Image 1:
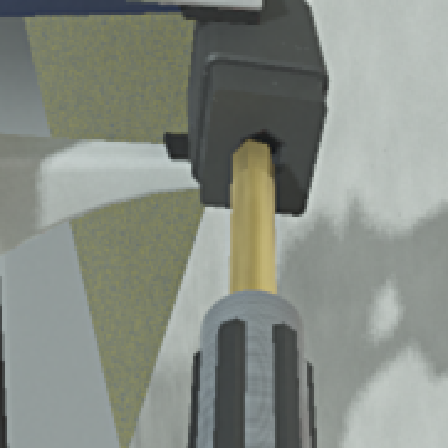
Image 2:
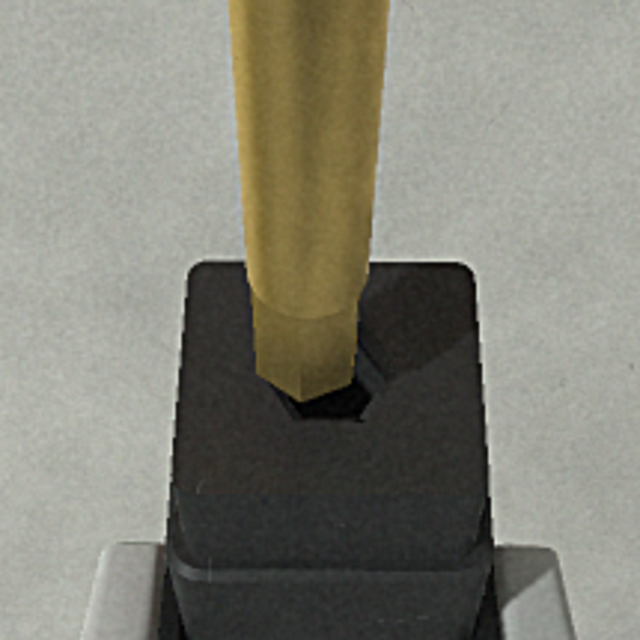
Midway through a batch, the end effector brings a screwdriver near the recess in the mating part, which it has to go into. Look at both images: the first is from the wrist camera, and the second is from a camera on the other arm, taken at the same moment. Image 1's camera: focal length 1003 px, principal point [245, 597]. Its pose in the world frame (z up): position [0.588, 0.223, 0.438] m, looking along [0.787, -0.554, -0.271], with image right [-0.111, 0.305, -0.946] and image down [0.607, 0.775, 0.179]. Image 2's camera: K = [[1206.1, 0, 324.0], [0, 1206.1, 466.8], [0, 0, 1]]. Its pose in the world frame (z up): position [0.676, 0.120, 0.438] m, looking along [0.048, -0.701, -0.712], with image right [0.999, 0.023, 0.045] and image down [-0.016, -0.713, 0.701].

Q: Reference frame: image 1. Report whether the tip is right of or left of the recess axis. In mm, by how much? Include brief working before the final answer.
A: Tip at [253, 158], recess at [261, 155]
Gap along the axis ≈ 4.3 mm
Pushed straight in, it lands at [251, 145]
Its miss has a component of 9.0 px left
Scale that way ≈ 5.71 px/mm
Offset = 9.0 / 5.71 = 1.6 mm
Final answer: Left, 1.6 mm
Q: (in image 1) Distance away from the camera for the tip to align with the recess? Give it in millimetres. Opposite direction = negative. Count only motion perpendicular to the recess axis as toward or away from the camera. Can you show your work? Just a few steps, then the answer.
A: Image 1: tip at [253, 158], recess at [261, 155]
Image 2: tip at [307, 358], recess at [330, 370]
Let g be the gap along the axis, d the offset away from image 1's camera, and s the offset to the right in image 1
s ≈ -1.6 mm
In image 1 it looks 0.1 mm out along the axis: 0.46 g + 0.89 d + 0.01 s = 0.1
In image 2 it looks -1.5 mm across the axis (right is positive): 0.96 d - 0.29 s = -1.5
Solving: g = 4.2 mm, d = -2.0 mm
Final answer: 2.0
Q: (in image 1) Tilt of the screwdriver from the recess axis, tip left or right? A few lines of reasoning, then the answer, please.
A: Tip at [253, 158]
50 mm back along its center line: [252, 338]
If it were straight, that would be at [276, 336]
The difference has a component of 24.1 px left
At about 7.11 px/mm, that's 24.1 / 7.11 = 3.4 mm
Its rear end leans asin(3.4 / 50) = 4° that way, so its tip points right
Final answer: Right
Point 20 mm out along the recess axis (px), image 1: [270, 216]
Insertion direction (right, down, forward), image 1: [-0.06, -0.77, 0.63]
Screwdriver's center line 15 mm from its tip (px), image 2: [307, 212]
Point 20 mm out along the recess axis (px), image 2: [331, 160]
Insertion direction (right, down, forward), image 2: [0.00, 0.51, 0.86]
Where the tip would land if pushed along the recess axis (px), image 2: [308, 395]
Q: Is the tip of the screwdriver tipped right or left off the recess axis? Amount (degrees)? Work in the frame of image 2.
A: Left, 1 degree
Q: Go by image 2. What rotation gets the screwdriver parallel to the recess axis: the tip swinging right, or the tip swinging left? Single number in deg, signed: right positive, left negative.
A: 1
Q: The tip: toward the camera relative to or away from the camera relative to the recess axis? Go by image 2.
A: Toward
